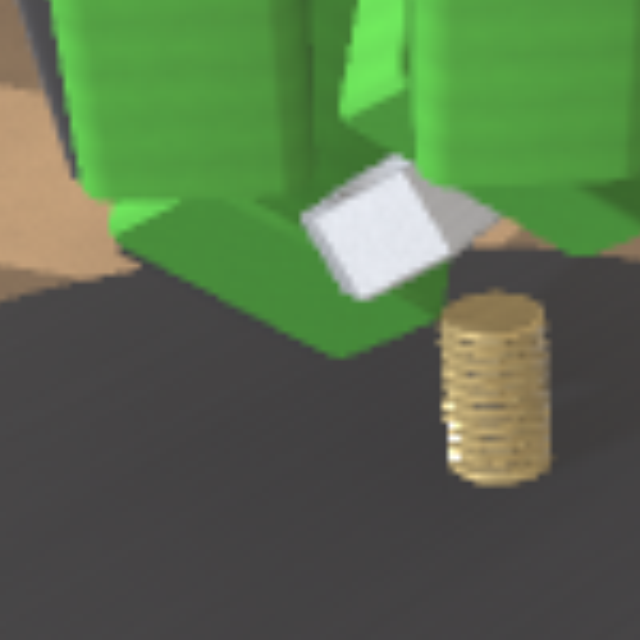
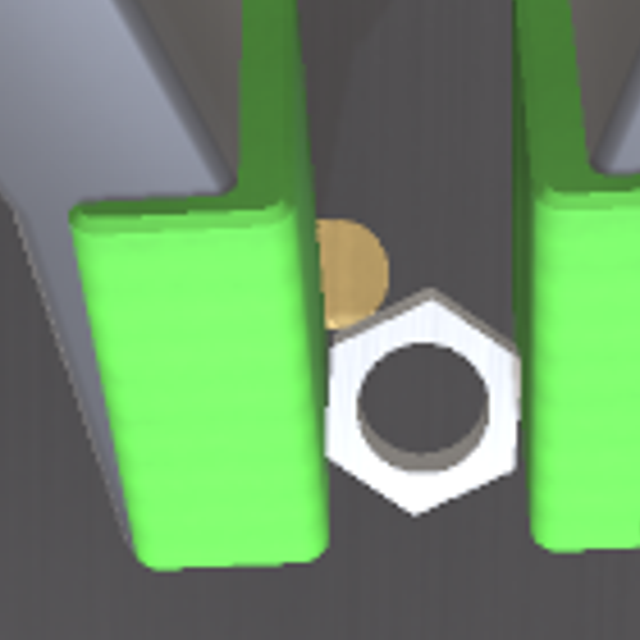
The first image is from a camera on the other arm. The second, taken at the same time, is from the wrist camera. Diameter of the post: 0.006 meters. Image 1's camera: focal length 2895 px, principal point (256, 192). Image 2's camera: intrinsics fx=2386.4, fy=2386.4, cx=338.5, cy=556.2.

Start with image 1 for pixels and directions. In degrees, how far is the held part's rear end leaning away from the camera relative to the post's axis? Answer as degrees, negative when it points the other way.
16
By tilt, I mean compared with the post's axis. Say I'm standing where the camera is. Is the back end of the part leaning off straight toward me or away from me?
Away
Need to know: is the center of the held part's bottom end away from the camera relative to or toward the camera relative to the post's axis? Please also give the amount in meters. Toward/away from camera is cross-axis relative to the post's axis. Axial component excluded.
Toward, 0.0054 m
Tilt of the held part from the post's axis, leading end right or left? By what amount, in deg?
Right, 27°
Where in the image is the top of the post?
(491, 313)
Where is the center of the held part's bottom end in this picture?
(433, 253)
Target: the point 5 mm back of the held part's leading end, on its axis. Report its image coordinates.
(384, 172)
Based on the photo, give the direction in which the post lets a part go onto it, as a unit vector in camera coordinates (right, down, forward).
[0.08, 0.92, 0.38]
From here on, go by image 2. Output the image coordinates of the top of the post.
(344, 274)
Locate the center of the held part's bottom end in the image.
(422, 390)
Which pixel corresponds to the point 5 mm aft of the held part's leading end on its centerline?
(423, 408)
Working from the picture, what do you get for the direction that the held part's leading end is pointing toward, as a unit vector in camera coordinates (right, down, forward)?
[0.03, -0.24, 0.97]
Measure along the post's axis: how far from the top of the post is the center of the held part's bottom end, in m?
0.0062 m
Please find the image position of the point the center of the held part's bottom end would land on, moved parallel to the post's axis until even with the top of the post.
(364, 384)
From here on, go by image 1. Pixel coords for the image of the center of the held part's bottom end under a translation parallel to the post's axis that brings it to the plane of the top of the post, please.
(440, 359)
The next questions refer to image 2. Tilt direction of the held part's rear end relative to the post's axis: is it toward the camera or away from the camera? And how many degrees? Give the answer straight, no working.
Toward, 30°
